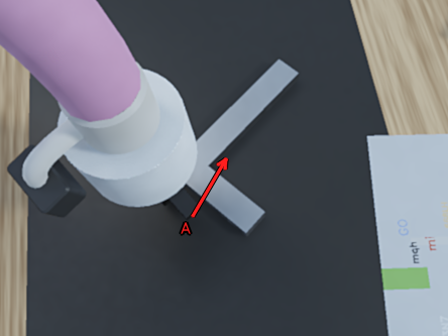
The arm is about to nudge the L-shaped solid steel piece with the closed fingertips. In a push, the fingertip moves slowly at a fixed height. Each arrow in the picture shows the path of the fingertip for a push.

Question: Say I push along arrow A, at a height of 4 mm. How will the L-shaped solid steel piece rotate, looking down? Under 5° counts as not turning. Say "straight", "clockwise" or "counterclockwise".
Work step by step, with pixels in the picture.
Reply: The push goes from [192, 215] to [225, 159].
In the picture, it goes mostly up.
The center of mass is at [234, 145].
The push's line passes through the center of mass.
Pushing up, through the center of mass, slides it with almost no turn.
Answer: straight
